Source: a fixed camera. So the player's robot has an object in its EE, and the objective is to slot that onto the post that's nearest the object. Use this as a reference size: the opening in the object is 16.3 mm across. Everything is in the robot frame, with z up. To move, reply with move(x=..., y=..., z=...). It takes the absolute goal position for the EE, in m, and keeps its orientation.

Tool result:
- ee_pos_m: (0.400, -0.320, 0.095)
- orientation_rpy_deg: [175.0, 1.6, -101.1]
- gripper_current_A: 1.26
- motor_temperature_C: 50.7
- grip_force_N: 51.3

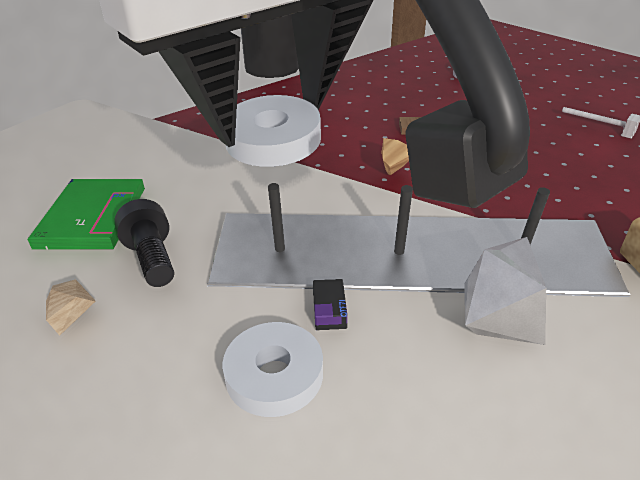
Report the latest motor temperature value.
50.7 C

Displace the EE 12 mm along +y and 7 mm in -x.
move(x=0.393, y=-0.308, z=0.095)
